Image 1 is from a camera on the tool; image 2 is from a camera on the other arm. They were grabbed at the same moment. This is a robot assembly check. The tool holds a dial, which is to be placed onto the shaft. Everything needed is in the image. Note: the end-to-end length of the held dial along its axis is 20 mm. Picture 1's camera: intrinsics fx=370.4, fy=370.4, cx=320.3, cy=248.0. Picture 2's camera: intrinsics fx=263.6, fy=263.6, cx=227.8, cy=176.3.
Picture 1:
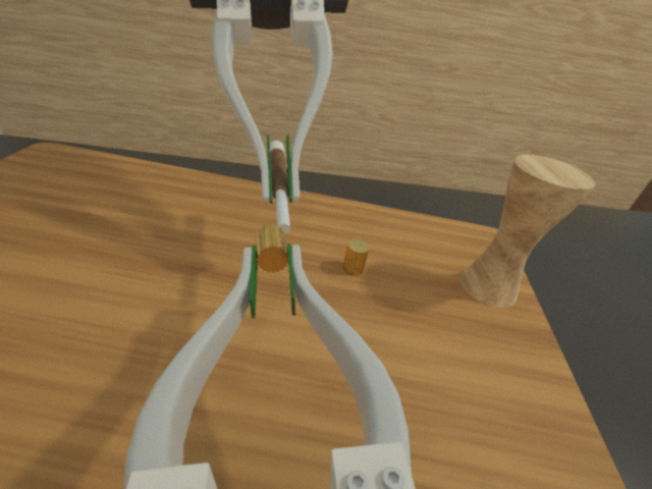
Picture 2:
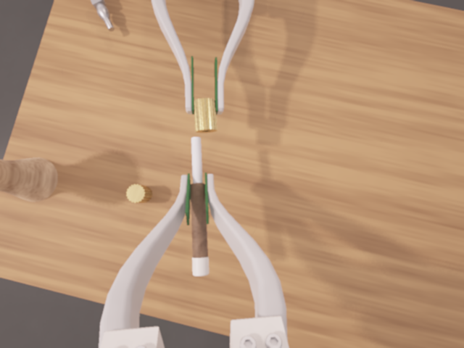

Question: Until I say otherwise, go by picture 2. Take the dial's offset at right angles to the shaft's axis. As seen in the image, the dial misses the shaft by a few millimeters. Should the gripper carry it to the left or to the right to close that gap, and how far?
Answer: To the left, 7 mm
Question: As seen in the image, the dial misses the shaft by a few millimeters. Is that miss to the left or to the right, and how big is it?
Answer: To the right, 7 mm
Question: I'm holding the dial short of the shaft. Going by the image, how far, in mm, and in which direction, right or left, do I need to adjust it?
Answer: 7 mm, left
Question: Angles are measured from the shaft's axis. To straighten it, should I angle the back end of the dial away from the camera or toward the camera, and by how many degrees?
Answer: Away from the camera, 10 degrees
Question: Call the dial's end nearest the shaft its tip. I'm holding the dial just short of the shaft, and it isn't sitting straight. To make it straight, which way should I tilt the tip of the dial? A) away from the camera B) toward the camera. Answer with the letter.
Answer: B
